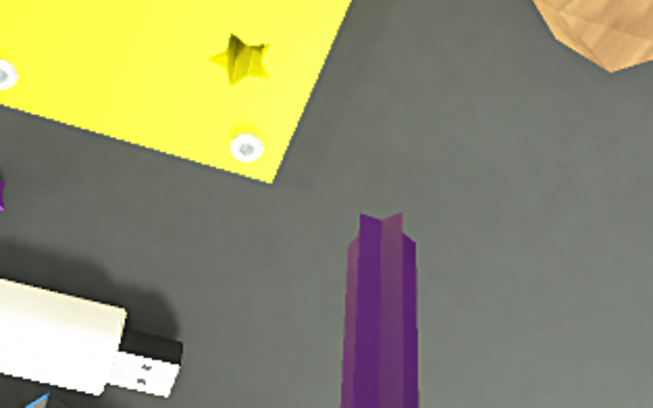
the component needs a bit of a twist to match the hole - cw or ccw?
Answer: cw
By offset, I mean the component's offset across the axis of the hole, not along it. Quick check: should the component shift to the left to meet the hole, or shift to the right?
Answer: It should shift to the left.
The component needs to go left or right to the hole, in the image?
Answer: Left
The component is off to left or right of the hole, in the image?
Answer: Right
